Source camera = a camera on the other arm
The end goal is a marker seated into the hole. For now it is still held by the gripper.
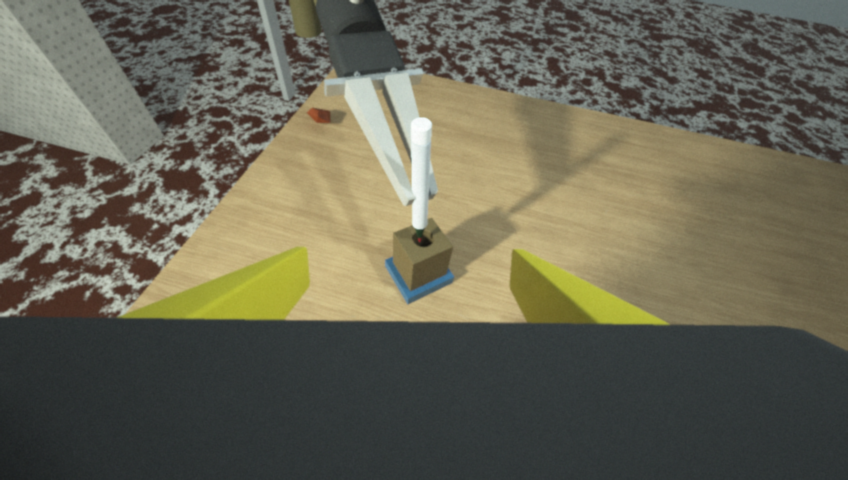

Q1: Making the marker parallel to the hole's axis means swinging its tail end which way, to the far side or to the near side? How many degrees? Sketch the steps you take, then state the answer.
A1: If it were straight, the marker would be seen about 36° from end-on
It's seen about 35° from end-on
Its tail end leans 36 - 35 = 1° to the near side, so its leading end points to the far side
Final answer: Far side, 1 deg

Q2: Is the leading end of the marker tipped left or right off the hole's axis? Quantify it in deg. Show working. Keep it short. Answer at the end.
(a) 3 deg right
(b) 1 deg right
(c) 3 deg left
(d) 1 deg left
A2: Leading end at (419, 241)
50 mm back along its center line: (420, 208)
If it were straight, that would be at (423, 207)
The difference has a component of 3.1 px left
At about 1.15 px/mm, that's 3.1 / 1.15 = 2.7 mm
Its tail end leans asin(2.7 / 50) = 3° that way, so its leading end points right
Final answer: a

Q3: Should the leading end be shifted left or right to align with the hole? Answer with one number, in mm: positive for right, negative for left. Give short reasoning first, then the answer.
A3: Leading end at (419, 241), hole at (423, 238)
Gap along the axis ≈ 0.2 mm
Pushed straight in, it lands at (419, 241)
Its miss has a component of 3.4 px left
Scale that way ≈ 1.01 px/mm
Offset = 3.4 / 1.01 = 3.4 mm
Final answer: 3.4

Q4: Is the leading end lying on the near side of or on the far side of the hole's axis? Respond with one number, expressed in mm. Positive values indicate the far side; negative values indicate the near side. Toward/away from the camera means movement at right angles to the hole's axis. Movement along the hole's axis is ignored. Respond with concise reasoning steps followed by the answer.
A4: Leading end at (419, 241), hole at (423, 238)
Gap along the axis ≈ 0.2 mm
Pushed straight in, it lands at (419, 241)
Its miss has a component of 3.7 px to the near side
Scale that way ≈ 0.81 px/mm
Offset = 3.7 / 0.81 = 4.6 mm
Final answer: -4.6

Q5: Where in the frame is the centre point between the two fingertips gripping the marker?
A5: (421, 199)

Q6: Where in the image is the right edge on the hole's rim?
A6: (433, 239)

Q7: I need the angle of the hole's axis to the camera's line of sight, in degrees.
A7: 37 deg

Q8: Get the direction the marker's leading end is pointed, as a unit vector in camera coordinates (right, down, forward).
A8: [-0.02, 0.57, 0.82]
